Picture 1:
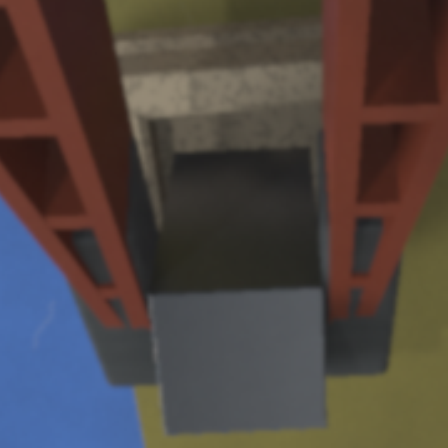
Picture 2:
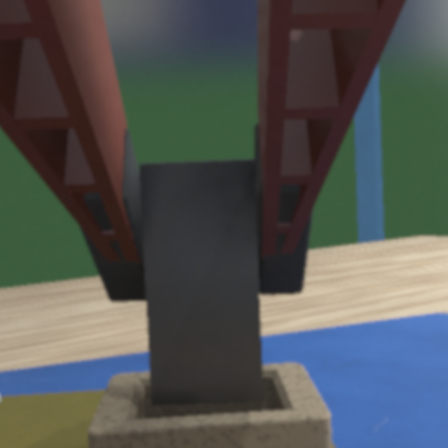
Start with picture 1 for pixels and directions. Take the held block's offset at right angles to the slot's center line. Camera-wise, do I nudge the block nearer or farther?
nearer
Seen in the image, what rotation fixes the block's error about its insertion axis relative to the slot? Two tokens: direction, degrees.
anticlockwise 3
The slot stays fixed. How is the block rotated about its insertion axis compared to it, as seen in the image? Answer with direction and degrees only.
clockwise 3 degrees
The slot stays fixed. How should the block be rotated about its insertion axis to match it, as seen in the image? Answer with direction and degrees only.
counterclockwise 3 degrees
